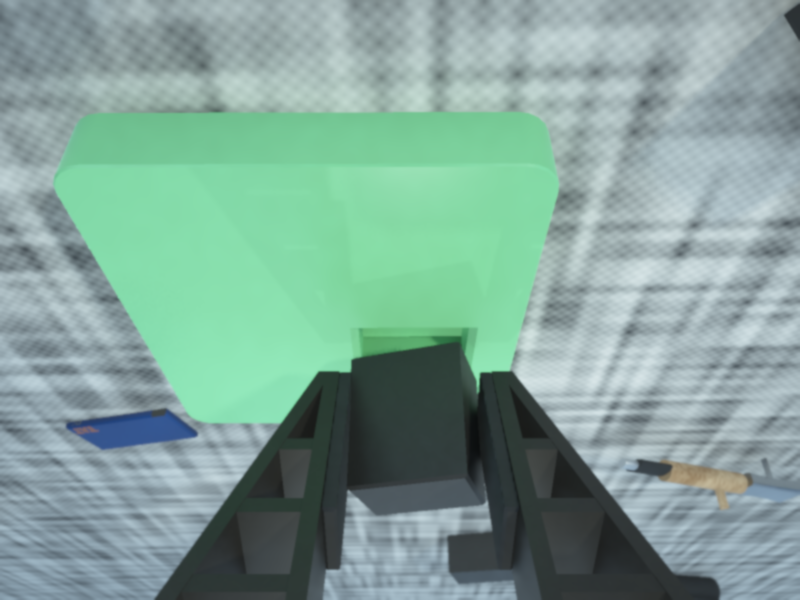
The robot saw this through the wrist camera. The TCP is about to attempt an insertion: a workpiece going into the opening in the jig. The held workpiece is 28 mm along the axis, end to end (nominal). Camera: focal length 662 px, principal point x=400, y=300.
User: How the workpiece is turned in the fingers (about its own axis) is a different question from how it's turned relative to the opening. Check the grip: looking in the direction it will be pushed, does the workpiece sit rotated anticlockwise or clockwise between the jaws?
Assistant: It sits rotated anticlockwise between the jaws.
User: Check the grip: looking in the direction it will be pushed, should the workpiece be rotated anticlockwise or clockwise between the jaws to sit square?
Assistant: It should be rotated clockwise between the jaws.
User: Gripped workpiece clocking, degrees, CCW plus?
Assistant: +17°
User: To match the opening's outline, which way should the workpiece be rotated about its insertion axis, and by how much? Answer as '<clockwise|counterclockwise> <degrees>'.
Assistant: clockwise 17
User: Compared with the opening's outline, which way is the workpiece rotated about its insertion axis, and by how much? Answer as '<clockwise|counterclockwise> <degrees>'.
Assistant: counterclockwise 17
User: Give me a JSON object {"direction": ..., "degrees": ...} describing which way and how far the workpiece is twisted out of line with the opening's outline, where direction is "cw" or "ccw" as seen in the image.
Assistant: {"direction": "ccw", "degrees": 17}
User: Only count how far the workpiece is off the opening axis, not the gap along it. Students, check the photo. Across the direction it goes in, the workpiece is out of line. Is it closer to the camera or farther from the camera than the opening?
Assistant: Closer
